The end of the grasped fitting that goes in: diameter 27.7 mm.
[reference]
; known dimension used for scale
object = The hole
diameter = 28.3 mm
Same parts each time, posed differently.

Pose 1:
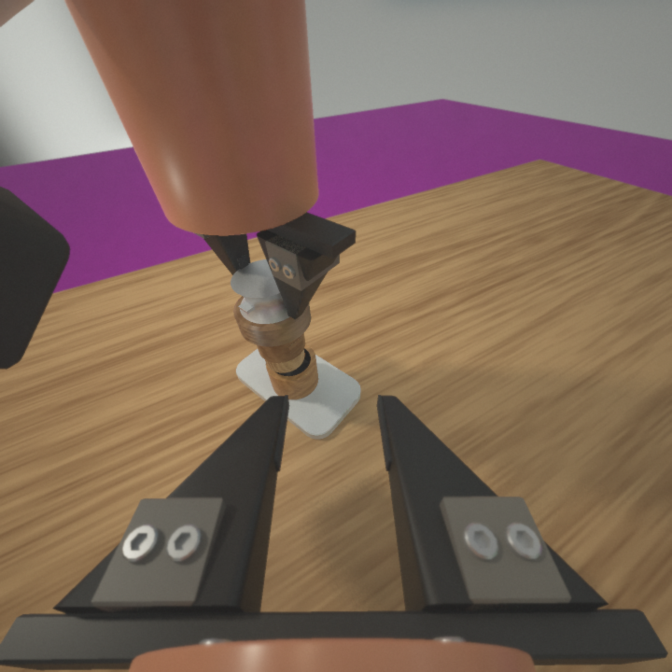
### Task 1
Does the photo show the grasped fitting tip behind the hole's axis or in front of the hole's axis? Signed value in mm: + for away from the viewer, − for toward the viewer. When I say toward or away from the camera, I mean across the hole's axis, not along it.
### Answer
-2.2
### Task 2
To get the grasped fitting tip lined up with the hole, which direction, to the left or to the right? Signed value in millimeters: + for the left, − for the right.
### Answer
-3.4

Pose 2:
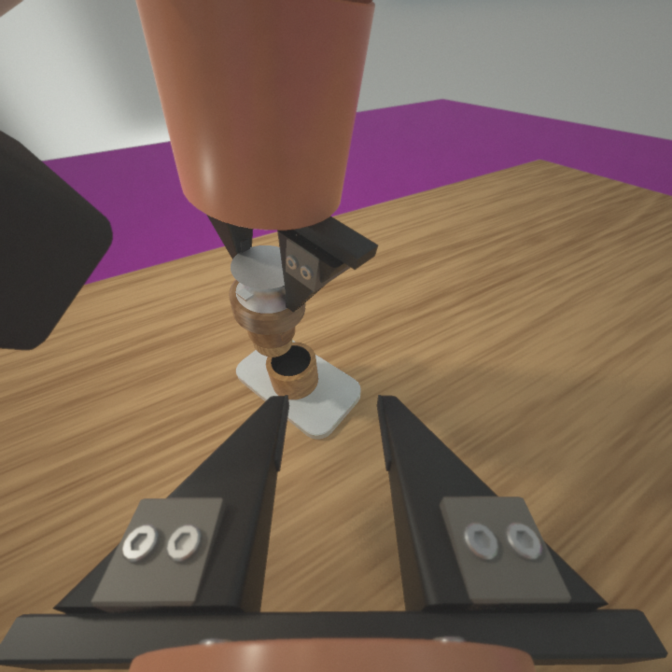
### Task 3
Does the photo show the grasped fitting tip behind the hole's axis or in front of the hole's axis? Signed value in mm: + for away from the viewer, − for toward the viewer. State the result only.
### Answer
10.2
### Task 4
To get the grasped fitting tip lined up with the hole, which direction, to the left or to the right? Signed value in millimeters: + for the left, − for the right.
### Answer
-9.0

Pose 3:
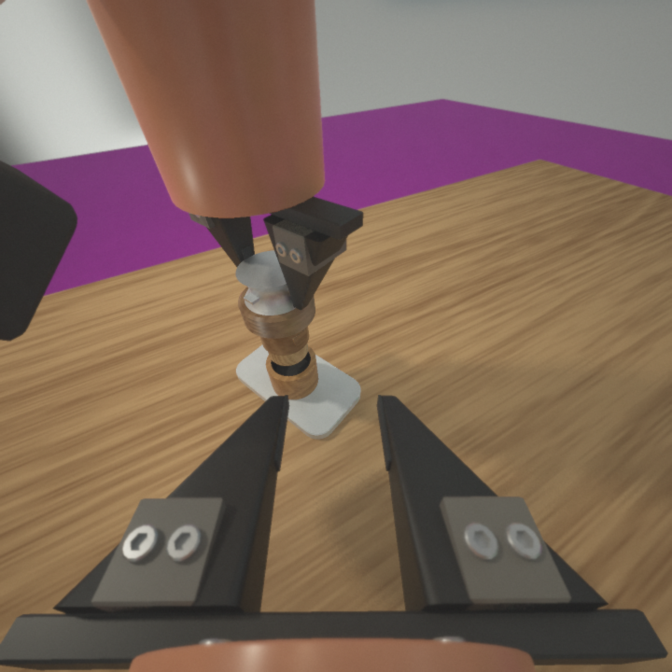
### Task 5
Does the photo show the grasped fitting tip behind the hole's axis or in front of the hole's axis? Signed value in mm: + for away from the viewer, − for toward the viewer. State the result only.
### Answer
0.0
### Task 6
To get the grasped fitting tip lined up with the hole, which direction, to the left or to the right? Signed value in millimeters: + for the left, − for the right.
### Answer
0.0

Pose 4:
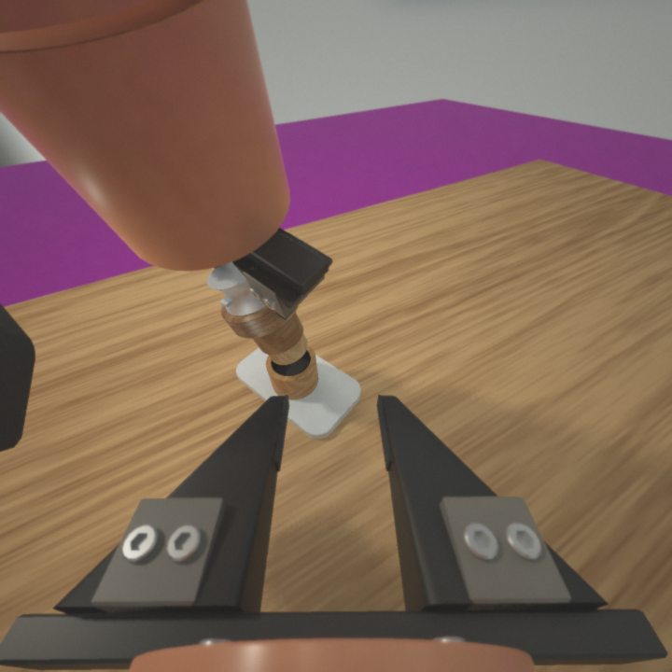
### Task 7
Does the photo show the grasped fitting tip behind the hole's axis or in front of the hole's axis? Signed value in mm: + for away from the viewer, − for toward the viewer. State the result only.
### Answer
-2.3
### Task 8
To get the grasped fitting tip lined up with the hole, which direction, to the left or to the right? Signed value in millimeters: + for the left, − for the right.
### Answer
0.8

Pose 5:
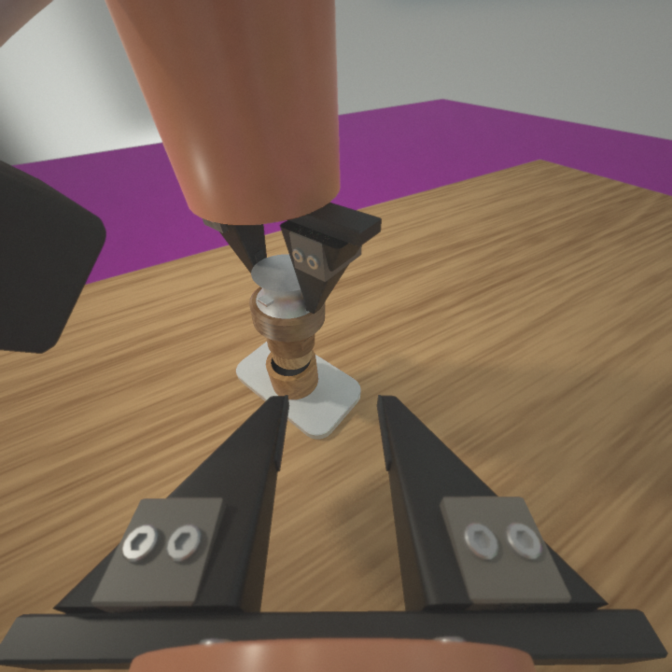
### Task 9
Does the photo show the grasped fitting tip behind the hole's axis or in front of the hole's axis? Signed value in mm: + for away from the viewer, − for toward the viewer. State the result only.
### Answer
-2.9
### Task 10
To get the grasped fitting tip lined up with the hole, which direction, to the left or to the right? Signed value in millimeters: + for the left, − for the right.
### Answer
2.0

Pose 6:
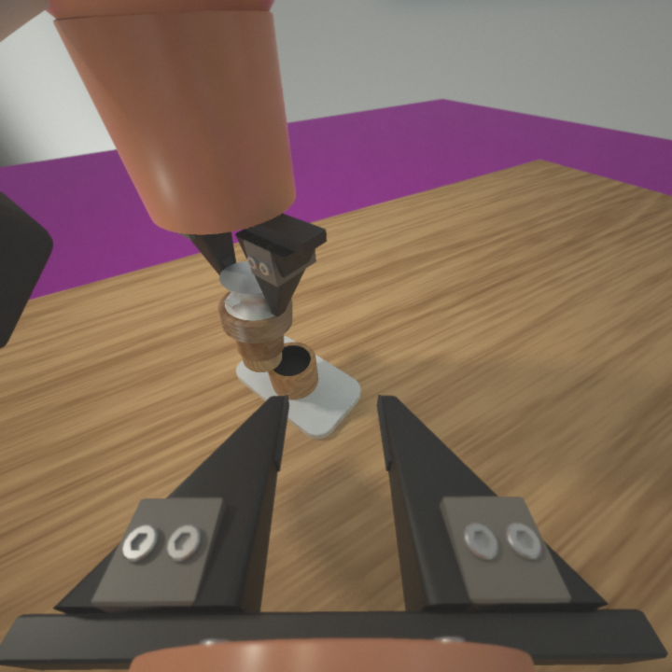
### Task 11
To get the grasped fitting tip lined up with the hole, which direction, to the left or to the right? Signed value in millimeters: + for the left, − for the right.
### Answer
-19.0

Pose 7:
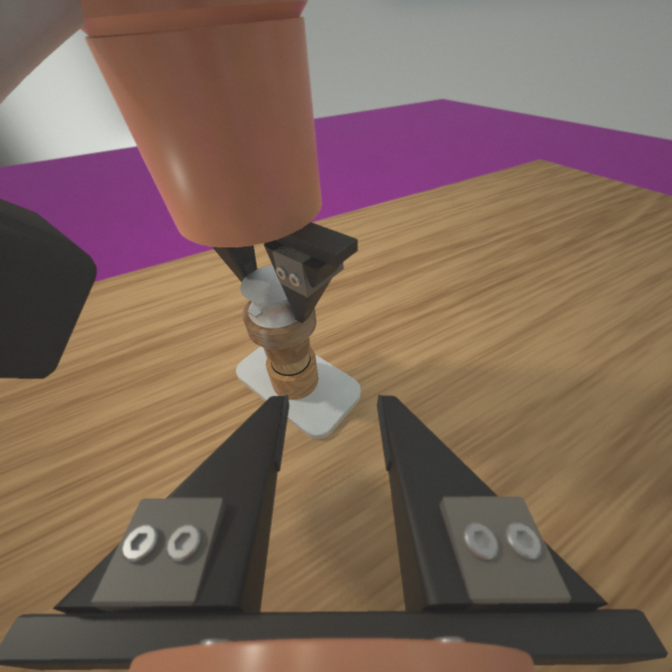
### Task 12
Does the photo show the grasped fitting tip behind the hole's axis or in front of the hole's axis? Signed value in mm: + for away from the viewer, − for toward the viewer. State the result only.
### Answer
0.0
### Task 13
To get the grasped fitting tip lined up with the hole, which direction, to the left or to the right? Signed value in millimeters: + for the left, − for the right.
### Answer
0.0

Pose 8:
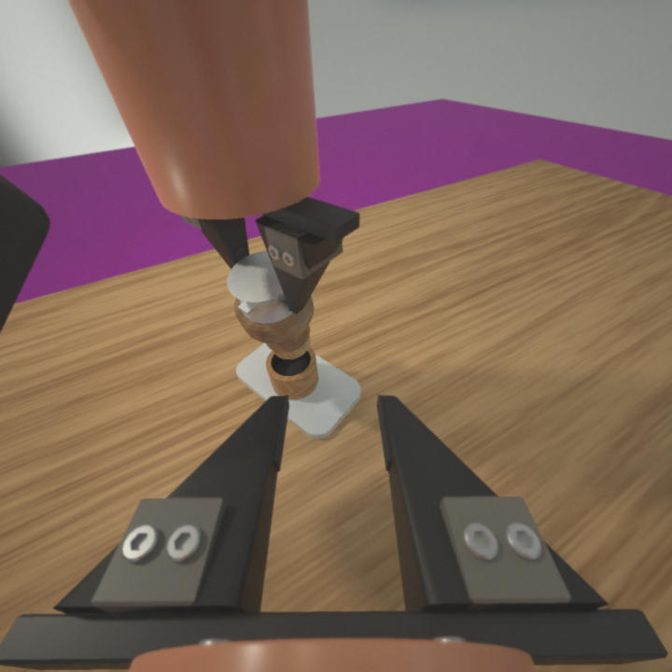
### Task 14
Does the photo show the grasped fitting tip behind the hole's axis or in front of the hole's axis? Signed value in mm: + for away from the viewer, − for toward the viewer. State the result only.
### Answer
4.1
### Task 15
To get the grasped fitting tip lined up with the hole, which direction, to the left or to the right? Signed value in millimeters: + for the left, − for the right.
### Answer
3.1
